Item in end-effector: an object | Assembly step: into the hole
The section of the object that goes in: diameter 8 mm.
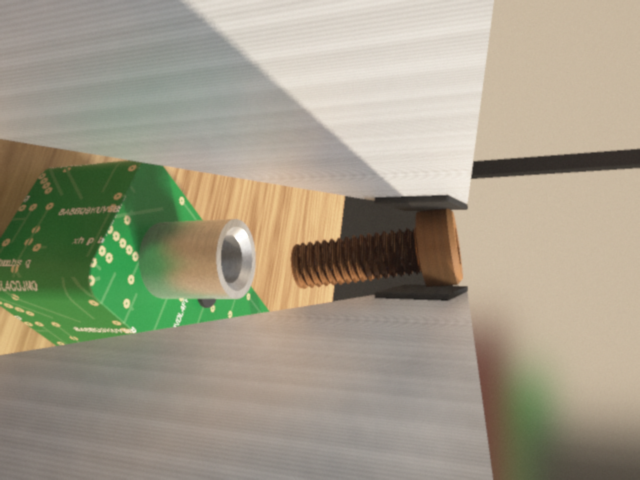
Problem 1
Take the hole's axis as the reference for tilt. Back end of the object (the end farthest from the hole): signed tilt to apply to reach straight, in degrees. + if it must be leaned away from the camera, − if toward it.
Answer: -4°
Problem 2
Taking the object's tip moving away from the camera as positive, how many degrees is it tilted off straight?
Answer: -4°
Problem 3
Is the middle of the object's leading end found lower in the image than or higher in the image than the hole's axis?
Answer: lower
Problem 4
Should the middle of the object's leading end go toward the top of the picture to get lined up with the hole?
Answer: yes
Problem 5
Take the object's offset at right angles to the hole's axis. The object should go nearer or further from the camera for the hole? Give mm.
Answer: Further, 1 mm.
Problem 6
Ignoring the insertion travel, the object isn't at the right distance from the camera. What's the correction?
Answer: Move it farther from the camera.
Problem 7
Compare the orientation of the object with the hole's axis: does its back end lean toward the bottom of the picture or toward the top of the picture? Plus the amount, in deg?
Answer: 6 degrees up
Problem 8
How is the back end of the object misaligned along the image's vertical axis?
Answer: Tilted up
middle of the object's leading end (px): [298, 266]
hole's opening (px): [237, 258]
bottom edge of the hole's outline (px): [237, 283]
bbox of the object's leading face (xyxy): [290, 244, 305, 288]
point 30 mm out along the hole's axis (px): [400, 255]
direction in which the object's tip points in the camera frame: [-0.95, 0.14, 0.28]
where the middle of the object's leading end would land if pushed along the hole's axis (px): [234, 267]
